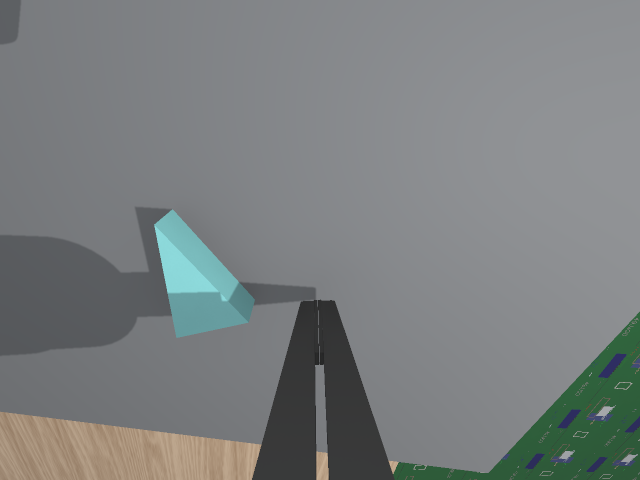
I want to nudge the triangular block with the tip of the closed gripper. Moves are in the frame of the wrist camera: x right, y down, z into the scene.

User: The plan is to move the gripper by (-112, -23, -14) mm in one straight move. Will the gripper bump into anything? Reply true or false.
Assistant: true

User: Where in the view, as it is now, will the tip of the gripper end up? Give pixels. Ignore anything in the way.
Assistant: (77, 263)

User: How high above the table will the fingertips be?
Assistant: 10 mm

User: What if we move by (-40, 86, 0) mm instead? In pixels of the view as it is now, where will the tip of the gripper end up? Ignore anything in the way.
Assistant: (240, 471)

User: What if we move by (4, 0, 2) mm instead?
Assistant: (325, 305)

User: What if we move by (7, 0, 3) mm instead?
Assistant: (331, 304)

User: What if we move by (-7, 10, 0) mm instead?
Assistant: (305, 325)

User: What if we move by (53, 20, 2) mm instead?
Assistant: (419, 343)
